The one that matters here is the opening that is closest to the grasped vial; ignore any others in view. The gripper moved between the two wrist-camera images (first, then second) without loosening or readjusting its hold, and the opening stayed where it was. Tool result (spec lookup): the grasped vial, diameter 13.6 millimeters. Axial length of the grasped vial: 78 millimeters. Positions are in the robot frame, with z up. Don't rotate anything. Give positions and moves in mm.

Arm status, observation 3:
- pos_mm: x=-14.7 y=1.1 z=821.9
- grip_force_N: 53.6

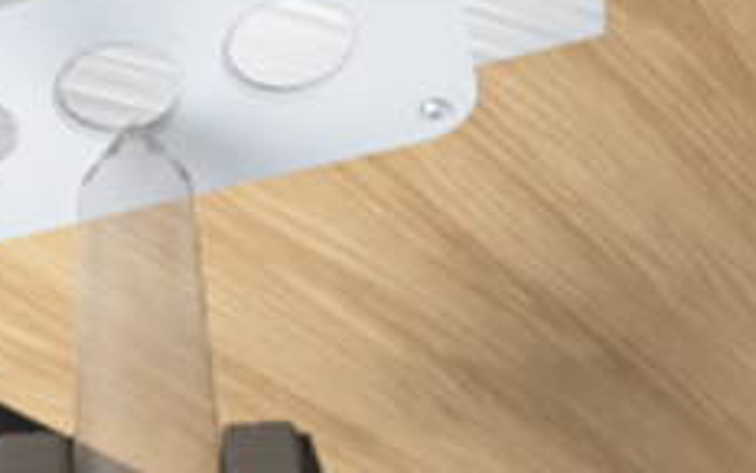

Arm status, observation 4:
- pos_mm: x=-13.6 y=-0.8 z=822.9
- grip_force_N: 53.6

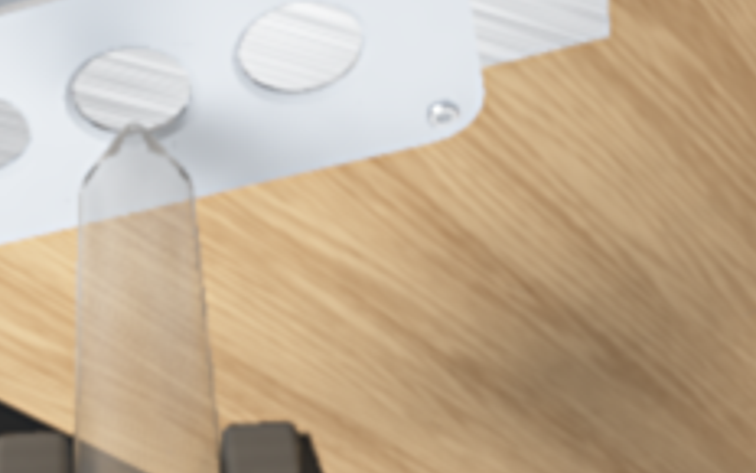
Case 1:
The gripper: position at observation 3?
x=-14.7 y=1.1 z=821.9
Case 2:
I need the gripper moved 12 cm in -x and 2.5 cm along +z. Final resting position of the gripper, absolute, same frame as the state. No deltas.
x=-133.6 y=-0.8 z=847.9
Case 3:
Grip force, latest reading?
53.6 N
